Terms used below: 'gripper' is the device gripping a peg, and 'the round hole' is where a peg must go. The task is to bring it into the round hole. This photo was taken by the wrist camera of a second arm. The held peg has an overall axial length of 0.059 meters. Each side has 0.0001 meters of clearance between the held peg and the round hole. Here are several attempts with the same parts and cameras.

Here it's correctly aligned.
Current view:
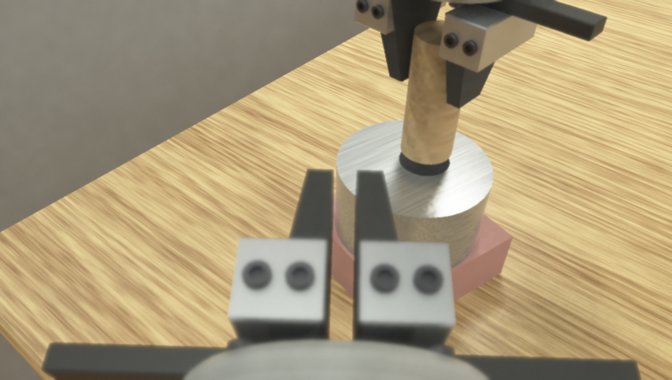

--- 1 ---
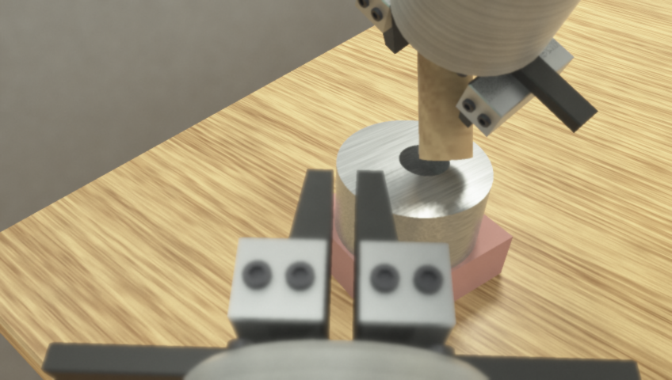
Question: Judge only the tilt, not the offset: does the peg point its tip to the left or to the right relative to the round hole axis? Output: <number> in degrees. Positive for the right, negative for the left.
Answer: 11
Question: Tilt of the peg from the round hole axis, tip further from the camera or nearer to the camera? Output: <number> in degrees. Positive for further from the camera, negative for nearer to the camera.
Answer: -30
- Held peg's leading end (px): (445, 157)
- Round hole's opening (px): (424, 160)

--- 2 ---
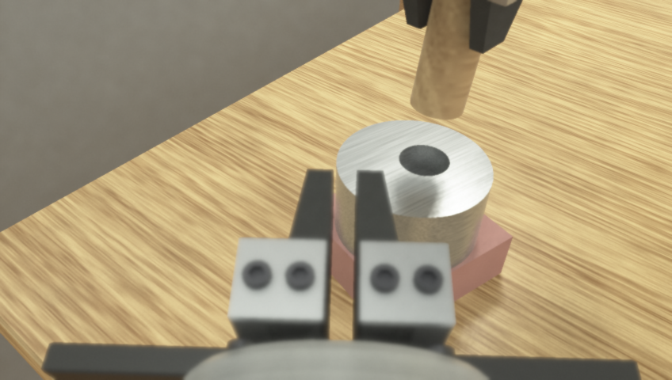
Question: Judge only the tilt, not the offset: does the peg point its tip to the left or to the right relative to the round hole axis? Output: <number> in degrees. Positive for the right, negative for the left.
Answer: -5
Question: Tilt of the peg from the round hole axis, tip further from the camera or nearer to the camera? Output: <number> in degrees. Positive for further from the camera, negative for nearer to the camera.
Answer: -3
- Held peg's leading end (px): (436, 105)
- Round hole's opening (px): (424, 160)
